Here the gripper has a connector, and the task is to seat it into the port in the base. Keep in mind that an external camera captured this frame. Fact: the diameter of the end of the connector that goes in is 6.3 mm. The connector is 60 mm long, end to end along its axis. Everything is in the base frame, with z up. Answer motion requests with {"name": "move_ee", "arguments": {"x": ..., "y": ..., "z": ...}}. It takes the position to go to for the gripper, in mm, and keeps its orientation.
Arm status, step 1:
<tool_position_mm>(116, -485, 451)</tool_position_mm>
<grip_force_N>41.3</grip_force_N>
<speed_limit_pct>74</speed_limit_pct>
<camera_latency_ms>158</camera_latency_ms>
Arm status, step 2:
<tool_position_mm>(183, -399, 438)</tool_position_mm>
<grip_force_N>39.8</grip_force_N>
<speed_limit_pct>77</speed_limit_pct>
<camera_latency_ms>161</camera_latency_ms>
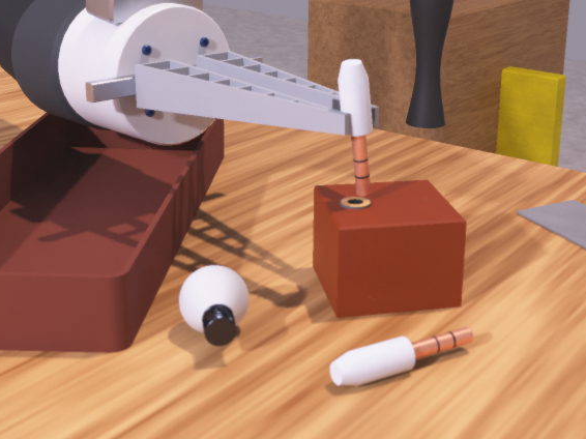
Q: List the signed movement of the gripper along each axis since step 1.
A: (67, 86, -13)
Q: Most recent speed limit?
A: 77%
